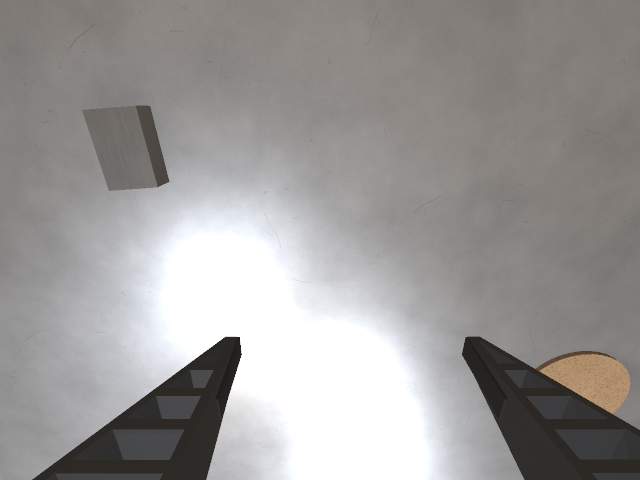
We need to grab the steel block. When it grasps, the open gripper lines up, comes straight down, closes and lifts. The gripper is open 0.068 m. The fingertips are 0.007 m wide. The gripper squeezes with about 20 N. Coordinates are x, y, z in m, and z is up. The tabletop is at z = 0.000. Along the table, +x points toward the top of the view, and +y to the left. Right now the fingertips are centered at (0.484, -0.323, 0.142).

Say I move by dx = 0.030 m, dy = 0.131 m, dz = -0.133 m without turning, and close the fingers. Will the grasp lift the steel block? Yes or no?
Yes

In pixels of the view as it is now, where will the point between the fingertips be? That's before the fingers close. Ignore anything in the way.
(135, 169)

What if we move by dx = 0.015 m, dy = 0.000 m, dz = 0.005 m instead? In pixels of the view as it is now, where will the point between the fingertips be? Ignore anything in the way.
(356, 315)

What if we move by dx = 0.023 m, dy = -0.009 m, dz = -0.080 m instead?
(356, 201)
